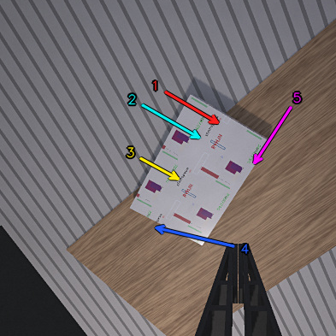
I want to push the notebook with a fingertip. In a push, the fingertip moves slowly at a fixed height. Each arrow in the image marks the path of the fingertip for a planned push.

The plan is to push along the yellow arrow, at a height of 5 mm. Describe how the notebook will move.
It slides, and turns counterclockwise by about 15° (seen from above).
